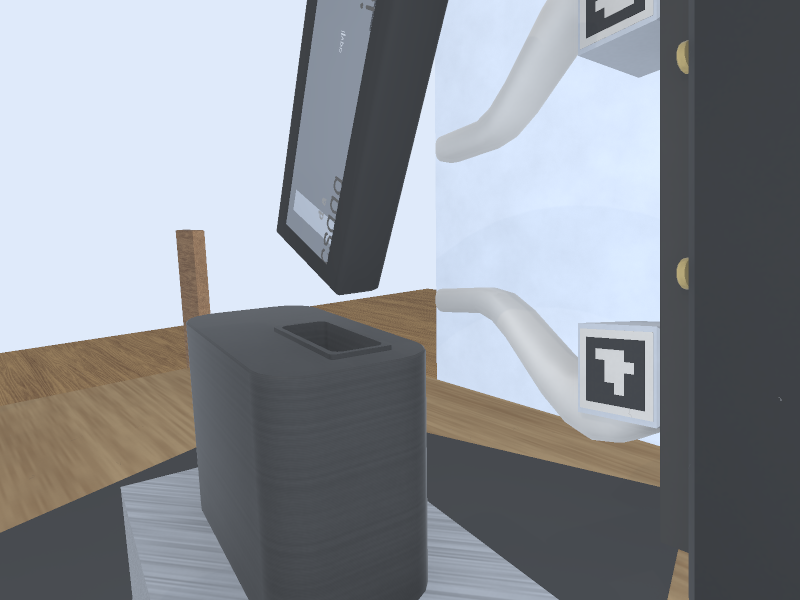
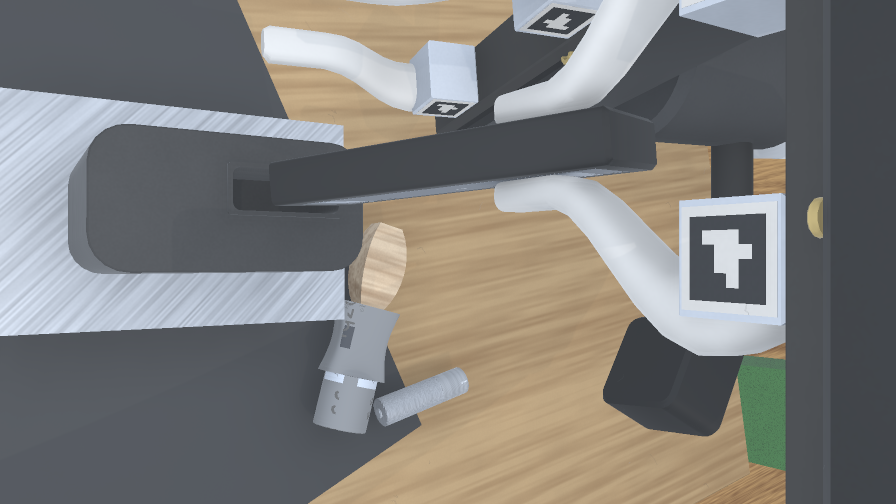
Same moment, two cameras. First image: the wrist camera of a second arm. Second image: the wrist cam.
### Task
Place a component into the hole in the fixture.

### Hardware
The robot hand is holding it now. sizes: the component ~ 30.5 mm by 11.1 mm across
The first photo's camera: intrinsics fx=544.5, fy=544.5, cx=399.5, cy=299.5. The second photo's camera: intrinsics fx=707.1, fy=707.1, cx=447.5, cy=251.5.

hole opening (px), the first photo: [328, 334]
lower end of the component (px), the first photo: [324, 261]
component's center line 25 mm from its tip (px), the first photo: [343, 154]
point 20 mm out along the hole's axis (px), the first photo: [324, 248]
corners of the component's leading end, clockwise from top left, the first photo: [279, 234], [312, 232], [373, 290], [337, 295]
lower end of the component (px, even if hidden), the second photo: [309, 185]
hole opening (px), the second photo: [288, 190]
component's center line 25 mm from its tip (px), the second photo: [383, 174]
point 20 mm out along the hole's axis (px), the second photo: [314, 183]
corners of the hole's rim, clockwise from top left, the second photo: [232, 166], [338, 173], [338, 213], [233, 209]
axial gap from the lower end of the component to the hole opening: 17.2 mm
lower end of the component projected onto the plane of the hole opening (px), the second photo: [287, 191]
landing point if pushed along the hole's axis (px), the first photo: [327, 334]
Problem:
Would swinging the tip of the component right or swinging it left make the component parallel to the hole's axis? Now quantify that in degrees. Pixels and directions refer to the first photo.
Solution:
right, 11°
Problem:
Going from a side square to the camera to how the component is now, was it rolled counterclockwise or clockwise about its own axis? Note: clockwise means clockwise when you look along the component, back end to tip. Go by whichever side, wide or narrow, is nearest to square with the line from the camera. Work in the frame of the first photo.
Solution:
counterclockwise
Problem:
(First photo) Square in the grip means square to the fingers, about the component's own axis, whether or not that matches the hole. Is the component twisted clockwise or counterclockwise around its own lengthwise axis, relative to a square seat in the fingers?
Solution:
counterclockwise
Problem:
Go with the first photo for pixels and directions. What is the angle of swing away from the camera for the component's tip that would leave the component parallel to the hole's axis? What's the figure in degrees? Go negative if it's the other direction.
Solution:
-22
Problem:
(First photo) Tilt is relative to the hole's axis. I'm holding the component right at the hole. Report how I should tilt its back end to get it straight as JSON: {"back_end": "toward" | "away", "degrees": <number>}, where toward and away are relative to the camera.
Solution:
{"back_end": "away", "degrees": 22}
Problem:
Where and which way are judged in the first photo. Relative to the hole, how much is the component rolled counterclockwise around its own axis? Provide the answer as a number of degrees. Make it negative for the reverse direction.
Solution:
5
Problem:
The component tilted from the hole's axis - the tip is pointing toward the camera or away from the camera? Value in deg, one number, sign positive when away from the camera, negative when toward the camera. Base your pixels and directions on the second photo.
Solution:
-24
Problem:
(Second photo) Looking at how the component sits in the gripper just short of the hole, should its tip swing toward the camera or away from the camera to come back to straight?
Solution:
Its tip should swing 24° away from the camera.
